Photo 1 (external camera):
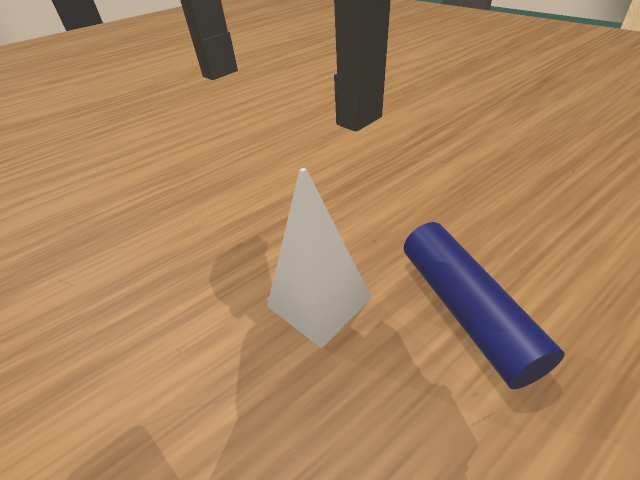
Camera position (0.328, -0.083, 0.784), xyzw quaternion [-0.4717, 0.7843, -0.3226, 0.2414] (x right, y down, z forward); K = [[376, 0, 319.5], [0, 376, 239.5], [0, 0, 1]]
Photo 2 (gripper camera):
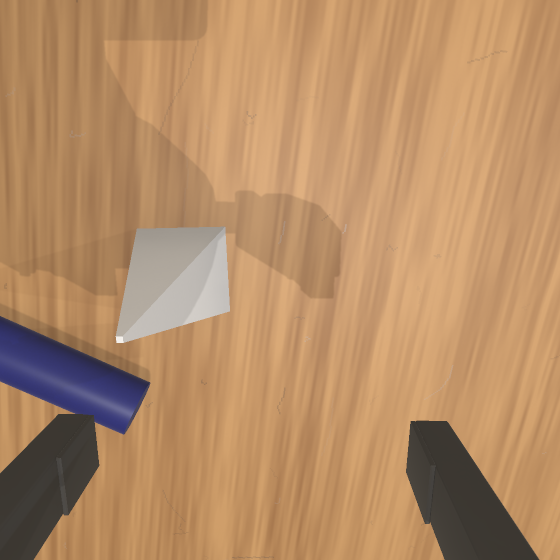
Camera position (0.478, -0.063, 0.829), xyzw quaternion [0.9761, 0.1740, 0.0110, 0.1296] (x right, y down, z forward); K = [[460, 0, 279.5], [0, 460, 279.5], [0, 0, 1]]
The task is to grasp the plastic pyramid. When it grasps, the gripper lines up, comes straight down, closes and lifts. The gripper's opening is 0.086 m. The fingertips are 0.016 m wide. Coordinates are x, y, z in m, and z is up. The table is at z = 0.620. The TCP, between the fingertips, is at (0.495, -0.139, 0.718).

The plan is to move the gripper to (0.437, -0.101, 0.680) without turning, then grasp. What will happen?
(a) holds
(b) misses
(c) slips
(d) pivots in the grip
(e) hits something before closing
b

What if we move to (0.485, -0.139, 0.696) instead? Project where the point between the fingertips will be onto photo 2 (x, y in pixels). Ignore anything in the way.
(227, 394)

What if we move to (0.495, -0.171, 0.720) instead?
(213, 539)

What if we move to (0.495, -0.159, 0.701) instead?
(235, 462)

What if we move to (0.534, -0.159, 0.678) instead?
(340, 455)

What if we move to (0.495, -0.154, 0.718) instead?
(233, 487)

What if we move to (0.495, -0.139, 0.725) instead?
(249, 460)

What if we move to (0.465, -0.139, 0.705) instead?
(162, 387)
